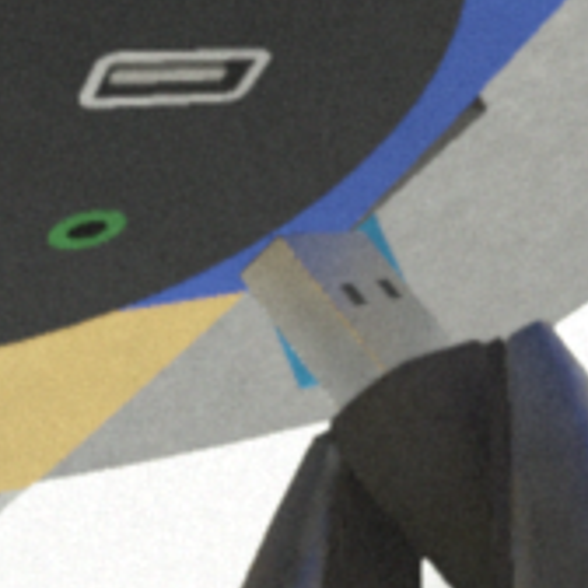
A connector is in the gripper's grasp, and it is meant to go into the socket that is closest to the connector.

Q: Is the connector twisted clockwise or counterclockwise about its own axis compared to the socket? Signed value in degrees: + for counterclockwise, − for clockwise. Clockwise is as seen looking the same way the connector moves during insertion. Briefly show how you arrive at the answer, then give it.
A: Across its tip, its midline runs from [283, 270] to [323, 230]
Matched to the socket, that would run from [292, 267] to [314, 232]
So it's rolled about 25° clockwise
Answer: -25
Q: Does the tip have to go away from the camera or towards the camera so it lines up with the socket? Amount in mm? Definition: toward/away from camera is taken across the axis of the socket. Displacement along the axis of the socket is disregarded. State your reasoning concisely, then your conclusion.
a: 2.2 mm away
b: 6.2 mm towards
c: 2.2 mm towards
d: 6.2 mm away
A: Tip at [303, 250], socket at [175, 78]
Gap along the axis ≈ 15.6 mm
Pushed straight in, it lands at [233, 72]
Its miss has a component of 14.4 px away from the camera
Scale that way ≈ 6.41 px/mm
Offset = 14.4 / 6.41 = 2.2 mm
Answer: c
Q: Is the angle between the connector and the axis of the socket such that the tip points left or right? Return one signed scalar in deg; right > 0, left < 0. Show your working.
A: Tip at [303, 250]
20 mm back along its center line: [480, 471]
If it were straight, that would be at [416, 509]
The difference has a component of 74.3 px right
At about 15.09 px/mm, that's 74.3 / 15.09 = 4.9 mm
Its back end leans asin(4.9 / 20) = 14° that way, so its tip points left
Answer: -14
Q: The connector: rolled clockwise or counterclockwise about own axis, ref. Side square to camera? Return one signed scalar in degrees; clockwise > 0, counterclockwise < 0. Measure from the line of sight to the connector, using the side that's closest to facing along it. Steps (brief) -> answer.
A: Across its tip, its midline runs from [283, 270] to [323, 230]
Square to the camera, that would run from [278, 269] to [328, 232]
So it's rolled about 26° counterclockwise
Answer: -26
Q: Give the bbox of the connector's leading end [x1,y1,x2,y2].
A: [236, 228, 363, 274]
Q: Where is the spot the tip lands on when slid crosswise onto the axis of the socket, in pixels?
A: [242, 262]
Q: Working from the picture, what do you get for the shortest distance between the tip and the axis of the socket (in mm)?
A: 4.9 mm
